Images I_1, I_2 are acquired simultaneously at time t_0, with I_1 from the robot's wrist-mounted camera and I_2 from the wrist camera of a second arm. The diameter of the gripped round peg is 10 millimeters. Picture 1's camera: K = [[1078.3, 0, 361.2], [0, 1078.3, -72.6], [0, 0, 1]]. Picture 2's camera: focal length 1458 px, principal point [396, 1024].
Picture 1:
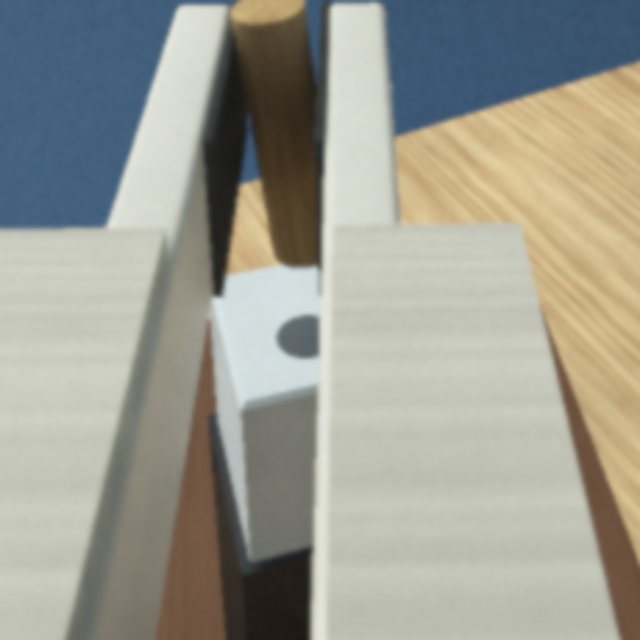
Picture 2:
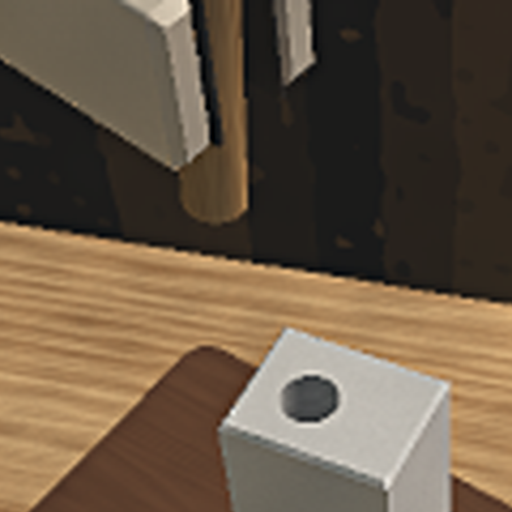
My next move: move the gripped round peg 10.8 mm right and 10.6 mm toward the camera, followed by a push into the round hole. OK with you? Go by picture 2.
No. Swing the gripped round peg's top 5° left and 3° toward the camera, pivoting on its leading end. Then make that move, and push it straight in.
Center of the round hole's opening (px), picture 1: [306, 336]
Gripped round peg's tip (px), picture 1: [306, 246]
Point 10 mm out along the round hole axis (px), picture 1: [305, 289]
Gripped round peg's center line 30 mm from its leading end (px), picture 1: [277, 68]
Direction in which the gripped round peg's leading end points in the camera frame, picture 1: [0.12, 0.93, 0.36]
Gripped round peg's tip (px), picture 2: [215, 201]
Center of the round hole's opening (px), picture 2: [309, 399]
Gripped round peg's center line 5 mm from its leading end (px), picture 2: [213, 170]
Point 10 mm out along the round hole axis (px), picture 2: [304, 352]
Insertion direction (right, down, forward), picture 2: [0.03, 0.36, 0.93]
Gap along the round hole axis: 30.9 mm
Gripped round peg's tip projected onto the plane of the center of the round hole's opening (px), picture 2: [240, 360]
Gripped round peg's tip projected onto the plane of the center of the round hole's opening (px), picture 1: [311, 405]
